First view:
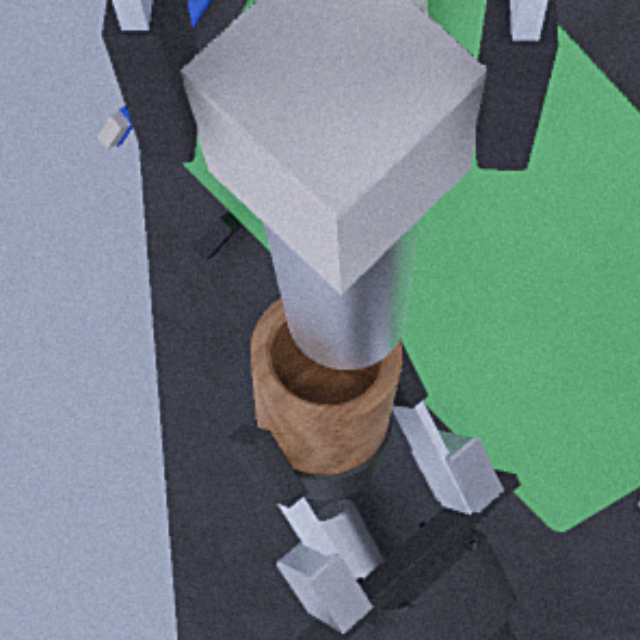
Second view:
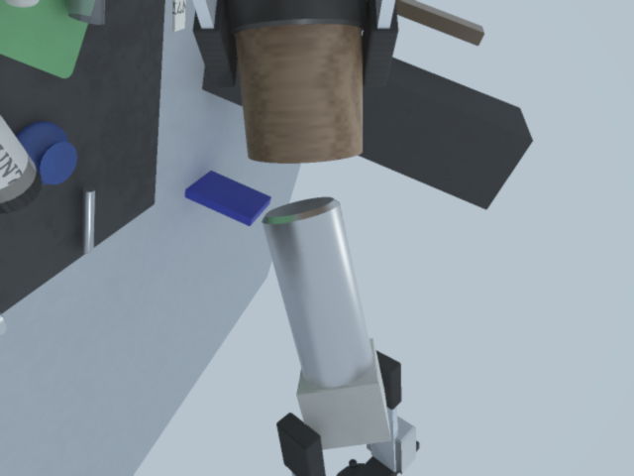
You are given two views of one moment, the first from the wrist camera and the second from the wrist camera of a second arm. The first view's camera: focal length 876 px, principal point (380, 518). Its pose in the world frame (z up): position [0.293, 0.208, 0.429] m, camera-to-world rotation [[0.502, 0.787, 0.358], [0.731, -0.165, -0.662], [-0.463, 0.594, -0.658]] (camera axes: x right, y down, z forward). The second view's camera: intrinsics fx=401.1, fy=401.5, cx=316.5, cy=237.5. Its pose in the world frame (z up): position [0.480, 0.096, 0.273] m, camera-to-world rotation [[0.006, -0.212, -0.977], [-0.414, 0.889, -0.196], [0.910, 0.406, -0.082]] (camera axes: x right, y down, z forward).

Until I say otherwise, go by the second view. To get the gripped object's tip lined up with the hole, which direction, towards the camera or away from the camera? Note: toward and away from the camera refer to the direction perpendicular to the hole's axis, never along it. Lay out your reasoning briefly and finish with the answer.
The second view: tip at (299, 206), hole at (305, 152)
The first view: tip at (346, 314), hole at (327, 351)
Let g be the gap along the axis, d the offset away from the second view's camera, and s the offset to the right in the second view
s ≈ -3.4 mm
In the second view it looks 20.4 mm out along the axis: 0.99 g - 0.15 d = 20.4
In the first view it looks 10.0 mm out along the axis: 0.49 g + 0.64 d - 0.59 s = 10.0
Solving: g = 20.2 mm, d = -2.9 mm
So: away
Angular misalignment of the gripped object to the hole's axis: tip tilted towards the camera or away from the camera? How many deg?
away, 6°
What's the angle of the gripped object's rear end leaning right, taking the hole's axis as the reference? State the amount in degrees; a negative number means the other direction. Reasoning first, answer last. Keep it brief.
Tip at (299, 206)
50 mm back along its center line: (326, 319)
If it were straight, that would be at (306, 316)
The difference has a component of 20.4 px right
At about 2.32 px/mm, that's 20.4 / 2.32 = 8.8 mm
Its rear end leans asin(8.8 / 50) = 10° that way, so its tip points left
So: +10
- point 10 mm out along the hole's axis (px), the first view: (328, 333)
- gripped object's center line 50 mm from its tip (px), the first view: (342, 226)
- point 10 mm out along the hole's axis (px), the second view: (306, 178)
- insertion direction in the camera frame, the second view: [-0.04, -0.93, -0.35]
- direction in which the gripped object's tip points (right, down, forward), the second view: [-0.22, -0.94, -0.26]
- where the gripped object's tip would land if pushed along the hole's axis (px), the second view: (296, 154)
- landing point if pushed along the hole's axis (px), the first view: (343, 352)
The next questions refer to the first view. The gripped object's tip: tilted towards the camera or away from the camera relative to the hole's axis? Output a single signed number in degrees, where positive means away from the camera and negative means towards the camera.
+11
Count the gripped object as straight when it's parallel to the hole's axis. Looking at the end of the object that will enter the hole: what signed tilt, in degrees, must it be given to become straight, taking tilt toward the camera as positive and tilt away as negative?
11°
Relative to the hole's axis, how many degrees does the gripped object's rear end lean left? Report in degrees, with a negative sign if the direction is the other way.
+3
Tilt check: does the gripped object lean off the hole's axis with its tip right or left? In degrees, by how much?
right, 3°
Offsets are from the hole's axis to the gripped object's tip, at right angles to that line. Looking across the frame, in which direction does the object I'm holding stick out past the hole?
To the right.
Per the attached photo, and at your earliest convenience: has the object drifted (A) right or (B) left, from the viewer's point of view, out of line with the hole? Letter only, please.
A
